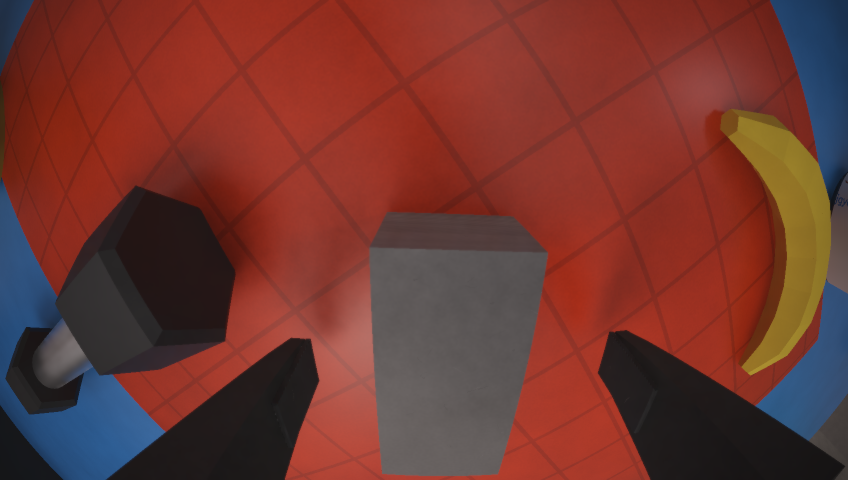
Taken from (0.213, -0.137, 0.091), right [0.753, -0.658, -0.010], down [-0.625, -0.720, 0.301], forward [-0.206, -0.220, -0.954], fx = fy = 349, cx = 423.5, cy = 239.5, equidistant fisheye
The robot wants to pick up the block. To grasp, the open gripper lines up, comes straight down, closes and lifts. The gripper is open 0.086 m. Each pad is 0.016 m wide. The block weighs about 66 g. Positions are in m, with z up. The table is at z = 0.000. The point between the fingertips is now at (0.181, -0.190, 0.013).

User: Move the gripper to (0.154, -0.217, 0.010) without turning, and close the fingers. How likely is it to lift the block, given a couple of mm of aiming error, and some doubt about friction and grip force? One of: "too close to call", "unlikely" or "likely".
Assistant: too close to call

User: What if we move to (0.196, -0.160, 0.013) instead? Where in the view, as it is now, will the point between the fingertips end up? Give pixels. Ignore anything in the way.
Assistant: (435, 252)

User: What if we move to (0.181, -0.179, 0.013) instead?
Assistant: (437, 337)
